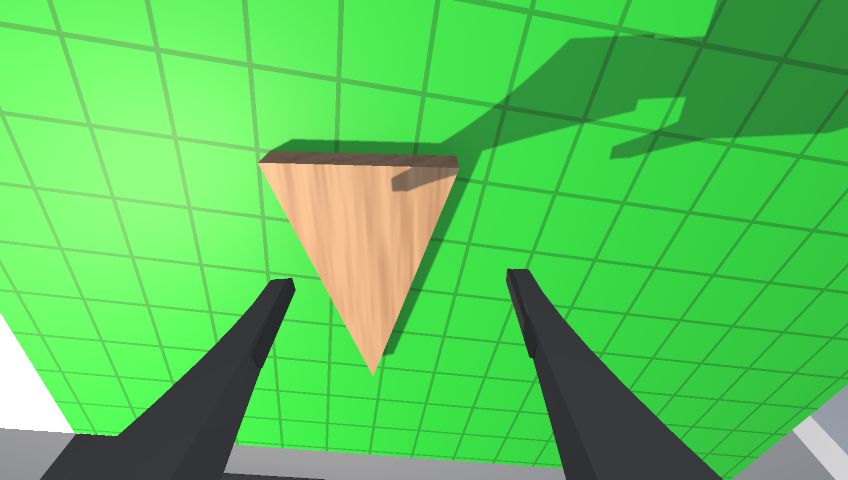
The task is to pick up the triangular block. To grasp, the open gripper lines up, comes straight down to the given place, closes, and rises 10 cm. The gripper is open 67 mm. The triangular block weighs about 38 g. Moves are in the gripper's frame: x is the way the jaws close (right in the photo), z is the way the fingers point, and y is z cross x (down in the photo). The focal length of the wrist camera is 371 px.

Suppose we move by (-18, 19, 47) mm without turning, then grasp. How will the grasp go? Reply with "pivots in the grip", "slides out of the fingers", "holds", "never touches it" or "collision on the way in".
holds

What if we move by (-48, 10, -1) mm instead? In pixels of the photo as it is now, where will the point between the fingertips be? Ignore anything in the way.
(257, 310)
